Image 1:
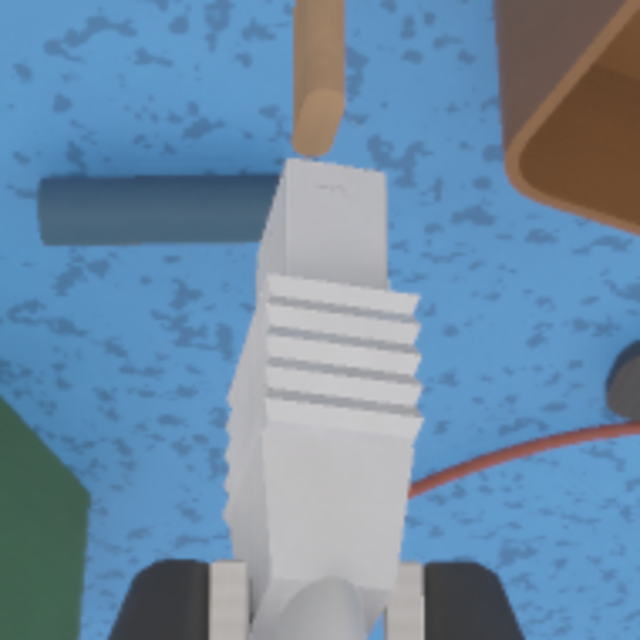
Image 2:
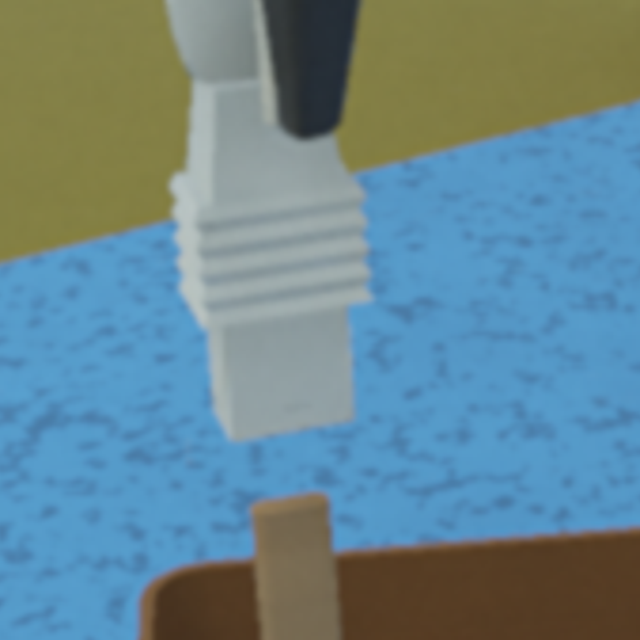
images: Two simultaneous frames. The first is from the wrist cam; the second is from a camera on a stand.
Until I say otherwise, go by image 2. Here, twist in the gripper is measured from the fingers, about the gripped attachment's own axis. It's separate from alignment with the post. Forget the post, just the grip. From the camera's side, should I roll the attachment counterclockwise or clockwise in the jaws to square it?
counterclockwise

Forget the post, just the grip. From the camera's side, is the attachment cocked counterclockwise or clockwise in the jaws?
clockwise
